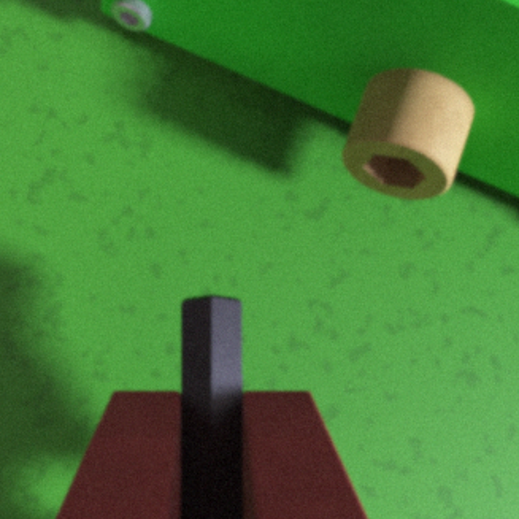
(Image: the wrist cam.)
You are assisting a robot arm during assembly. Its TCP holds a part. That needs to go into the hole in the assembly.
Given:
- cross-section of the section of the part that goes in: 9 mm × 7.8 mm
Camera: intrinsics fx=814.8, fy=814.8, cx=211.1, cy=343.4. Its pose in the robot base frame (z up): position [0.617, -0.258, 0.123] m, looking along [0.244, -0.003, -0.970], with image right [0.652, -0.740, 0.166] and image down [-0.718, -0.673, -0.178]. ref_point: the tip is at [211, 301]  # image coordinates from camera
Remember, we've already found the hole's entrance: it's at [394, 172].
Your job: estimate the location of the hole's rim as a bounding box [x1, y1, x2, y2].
[364, 154, 425, 188]
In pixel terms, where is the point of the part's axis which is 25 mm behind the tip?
[211, 495]
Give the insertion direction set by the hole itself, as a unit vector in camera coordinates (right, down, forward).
[0.35, -0.91, 0.23]
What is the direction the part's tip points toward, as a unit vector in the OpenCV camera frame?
[0.00, -0.98, 0.19]
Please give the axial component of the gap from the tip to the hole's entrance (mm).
29.5 mm
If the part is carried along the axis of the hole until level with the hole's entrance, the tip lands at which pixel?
[285, 112]
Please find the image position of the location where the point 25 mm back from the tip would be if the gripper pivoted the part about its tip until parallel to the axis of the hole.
[141, 481]
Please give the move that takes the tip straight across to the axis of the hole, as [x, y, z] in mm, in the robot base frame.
[6.4, -17.0, -3.0]
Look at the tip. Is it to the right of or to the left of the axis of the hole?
Left
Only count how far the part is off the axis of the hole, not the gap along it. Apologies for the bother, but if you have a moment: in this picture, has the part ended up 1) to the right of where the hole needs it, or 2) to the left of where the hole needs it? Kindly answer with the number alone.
2
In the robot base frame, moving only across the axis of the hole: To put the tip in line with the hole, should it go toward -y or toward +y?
-y
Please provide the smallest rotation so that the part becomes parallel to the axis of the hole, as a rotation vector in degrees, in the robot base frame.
[0, -1, -21]
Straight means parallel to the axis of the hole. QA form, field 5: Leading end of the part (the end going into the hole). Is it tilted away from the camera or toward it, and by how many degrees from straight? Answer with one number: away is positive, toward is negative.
-3°
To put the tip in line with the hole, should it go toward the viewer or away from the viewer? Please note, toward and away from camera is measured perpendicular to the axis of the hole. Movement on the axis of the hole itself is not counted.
Away
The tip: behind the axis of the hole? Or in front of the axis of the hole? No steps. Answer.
In front
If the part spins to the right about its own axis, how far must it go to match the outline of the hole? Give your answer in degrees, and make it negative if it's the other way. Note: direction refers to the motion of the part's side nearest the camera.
10
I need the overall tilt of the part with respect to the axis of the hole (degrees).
21°
